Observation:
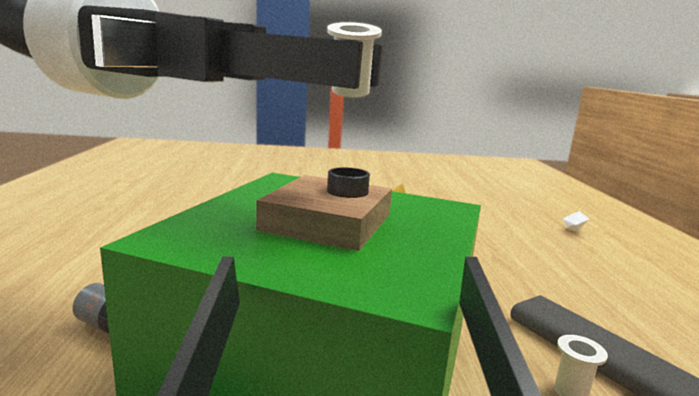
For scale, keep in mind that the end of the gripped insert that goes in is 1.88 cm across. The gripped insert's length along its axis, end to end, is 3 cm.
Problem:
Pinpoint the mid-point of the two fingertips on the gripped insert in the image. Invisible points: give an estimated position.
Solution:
[370, 66]

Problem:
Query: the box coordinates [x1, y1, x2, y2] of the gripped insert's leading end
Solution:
[332, 84, 369, 97]

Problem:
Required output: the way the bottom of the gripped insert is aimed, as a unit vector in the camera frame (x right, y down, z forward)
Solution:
[-0.06, 0.84, 0.54]

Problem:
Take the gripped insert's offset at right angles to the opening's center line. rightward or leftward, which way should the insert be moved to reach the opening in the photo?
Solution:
rightward

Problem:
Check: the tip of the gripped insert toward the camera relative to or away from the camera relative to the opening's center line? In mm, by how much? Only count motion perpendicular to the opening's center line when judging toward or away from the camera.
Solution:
0.5 mm away

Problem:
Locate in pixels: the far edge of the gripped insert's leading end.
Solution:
[351, 84]

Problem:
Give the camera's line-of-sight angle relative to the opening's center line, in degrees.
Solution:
75.9

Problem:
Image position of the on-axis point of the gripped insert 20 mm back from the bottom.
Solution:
[353, 50]

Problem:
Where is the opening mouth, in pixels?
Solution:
[349, 172]

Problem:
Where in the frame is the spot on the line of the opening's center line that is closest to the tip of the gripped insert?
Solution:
[354, 90]

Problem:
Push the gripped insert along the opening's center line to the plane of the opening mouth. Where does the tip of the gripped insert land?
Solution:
[345, 171]

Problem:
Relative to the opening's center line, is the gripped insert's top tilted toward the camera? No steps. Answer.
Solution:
Yes

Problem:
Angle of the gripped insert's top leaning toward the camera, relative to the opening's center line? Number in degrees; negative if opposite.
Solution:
+15.5

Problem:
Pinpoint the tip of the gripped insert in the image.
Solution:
[350, 90]
